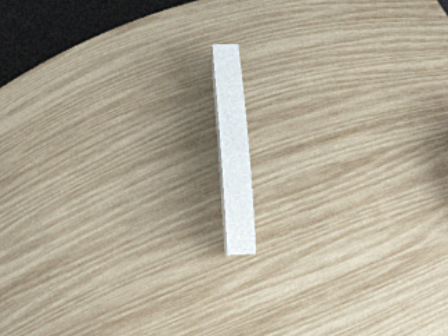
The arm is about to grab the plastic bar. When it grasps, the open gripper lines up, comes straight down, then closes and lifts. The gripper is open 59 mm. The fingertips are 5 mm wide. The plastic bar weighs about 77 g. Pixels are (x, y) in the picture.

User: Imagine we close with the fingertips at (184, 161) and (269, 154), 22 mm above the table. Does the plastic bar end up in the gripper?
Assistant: Yes.
